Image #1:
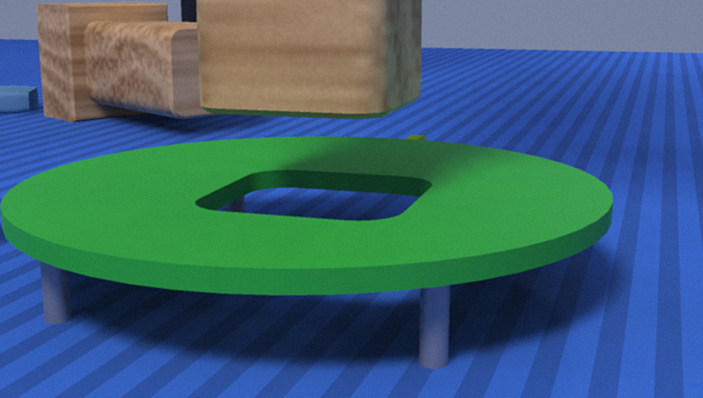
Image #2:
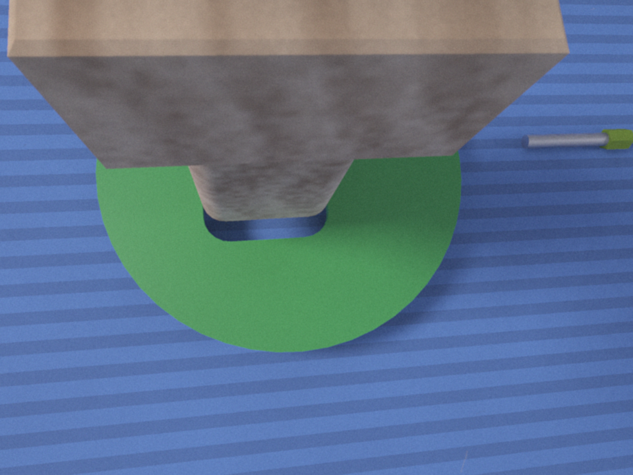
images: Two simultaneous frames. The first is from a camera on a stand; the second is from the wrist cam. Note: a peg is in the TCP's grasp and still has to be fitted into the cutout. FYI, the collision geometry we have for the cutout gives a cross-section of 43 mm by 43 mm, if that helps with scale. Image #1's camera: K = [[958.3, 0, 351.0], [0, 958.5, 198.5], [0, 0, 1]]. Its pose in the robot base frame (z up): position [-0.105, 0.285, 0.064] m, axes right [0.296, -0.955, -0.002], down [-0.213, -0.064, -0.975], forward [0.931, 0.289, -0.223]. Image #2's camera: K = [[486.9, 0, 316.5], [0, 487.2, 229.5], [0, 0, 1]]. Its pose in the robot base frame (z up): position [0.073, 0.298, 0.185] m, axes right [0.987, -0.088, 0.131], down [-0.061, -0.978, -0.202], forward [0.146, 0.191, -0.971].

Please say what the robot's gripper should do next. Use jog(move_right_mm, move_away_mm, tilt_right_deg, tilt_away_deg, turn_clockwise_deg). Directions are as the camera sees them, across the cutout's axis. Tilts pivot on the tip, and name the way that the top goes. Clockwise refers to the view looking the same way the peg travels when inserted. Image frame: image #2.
jog(0.8, -0.2, 0, 0, 0)
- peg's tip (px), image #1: (315, 105)
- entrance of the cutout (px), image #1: (318, 192)
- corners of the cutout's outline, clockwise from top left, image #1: (178, 208), (262, 167), (440, 178), (391, 223)
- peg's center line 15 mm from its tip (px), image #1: (314, 31)
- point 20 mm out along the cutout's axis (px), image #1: (317, 97)
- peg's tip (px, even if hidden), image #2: (263, 159)
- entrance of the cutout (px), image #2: (264, 178)
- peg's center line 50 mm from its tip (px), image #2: (270, 79)
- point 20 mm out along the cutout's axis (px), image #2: (266, 159)
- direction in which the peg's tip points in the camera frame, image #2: [-0.13, 0.20, 0.97]
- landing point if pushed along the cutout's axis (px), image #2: (262, 178)
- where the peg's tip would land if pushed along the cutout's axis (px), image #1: (315, 192)
